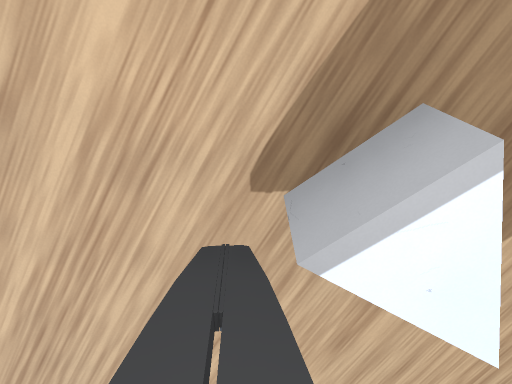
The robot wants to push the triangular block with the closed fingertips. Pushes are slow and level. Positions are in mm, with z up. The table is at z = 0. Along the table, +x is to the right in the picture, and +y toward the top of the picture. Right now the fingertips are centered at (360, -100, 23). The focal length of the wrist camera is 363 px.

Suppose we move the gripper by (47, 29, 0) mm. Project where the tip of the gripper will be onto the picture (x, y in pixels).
(378, 171)

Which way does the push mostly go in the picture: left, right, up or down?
right

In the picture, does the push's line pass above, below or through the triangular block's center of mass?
Above it

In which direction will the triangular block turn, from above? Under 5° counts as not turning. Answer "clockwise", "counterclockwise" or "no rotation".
clockwise

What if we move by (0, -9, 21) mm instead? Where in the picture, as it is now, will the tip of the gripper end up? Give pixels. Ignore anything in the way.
(222, 317)

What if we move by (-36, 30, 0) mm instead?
(103, 170)

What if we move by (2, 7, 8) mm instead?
(229, 247)
